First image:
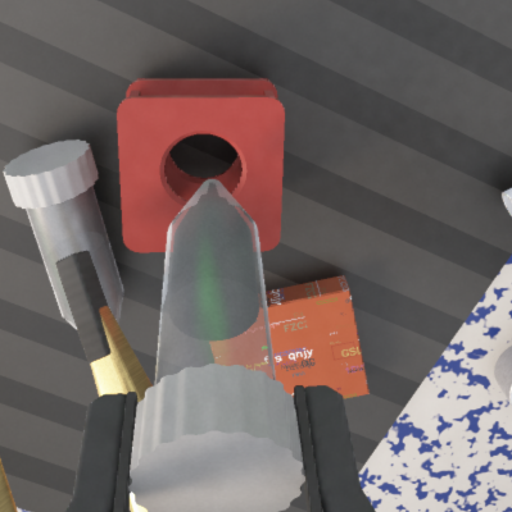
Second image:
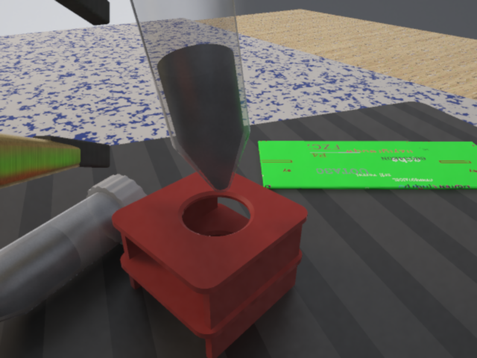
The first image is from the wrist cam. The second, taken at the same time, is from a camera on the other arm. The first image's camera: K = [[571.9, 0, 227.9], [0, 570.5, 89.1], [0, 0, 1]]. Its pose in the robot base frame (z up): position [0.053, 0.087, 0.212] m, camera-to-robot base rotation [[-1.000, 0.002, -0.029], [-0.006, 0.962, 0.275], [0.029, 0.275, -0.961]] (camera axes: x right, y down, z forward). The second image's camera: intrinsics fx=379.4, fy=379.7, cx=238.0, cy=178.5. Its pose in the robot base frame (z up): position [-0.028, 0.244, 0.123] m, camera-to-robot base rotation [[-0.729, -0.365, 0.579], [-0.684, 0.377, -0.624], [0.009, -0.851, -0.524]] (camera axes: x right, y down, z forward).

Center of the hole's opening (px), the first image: [203, 171]
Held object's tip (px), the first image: [212, 187]
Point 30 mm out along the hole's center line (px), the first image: [201, 215]
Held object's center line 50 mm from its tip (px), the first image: [214, 320]
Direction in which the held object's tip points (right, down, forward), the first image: [-0.04, -0.47, 0.88]
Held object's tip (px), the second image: [221, 186]
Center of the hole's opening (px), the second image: [216, 211]
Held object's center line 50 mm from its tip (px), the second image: [193, 49]
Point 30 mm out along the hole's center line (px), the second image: [214, 139]
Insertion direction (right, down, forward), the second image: [-0.01, 0.85, 0.52]
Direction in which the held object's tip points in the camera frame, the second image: [0.13, 0.75, 0.65]
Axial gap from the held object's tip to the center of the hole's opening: 12 mm
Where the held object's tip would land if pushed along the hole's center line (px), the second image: [222, 214]
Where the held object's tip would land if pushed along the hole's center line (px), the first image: [212, 170]
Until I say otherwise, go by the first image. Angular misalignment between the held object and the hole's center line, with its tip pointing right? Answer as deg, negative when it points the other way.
-1
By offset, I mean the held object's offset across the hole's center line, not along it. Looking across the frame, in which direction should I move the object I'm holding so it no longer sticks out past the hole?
To the left.
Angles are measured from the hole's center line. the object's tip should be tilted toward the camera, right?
no
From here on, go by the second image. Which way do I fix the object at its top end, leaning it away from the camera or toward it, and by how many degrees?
Away from the camera, 9°
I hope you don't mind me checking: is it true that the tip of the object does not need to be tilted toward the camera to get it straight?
No
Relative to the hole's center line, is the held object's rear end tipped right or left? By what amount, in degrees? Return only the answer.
Left, 8°
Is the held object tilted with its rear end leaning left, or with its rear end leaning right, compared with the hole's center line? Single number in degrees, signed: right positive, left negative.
-8
